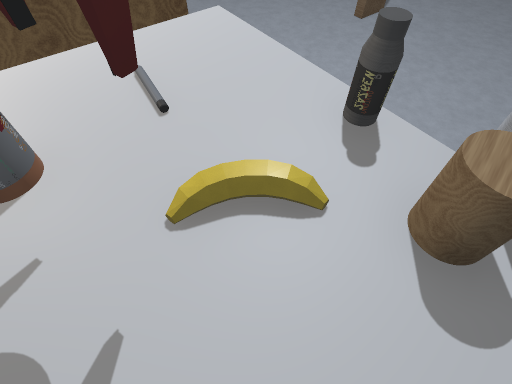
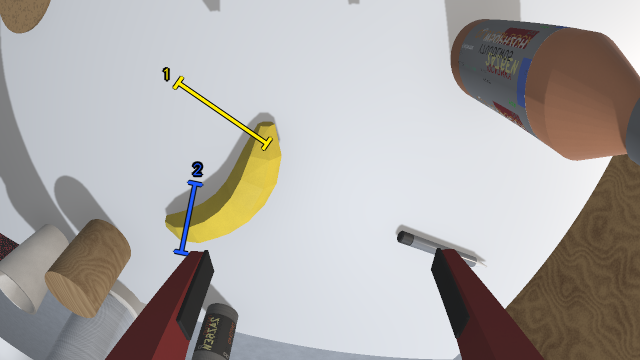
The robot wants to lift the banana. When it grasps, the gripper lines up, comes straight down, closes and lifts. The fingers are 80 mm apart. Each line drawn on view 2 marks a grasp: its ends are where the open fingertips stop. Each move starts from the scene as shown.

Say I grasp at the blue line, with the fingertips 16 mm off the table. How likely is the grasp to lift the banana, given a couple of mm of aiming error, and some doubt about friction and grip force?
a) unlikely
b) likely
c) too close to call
a

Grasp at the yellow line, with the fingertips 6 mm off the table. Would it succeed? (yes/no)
no

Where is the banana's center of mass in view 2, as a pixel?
(226, 201)
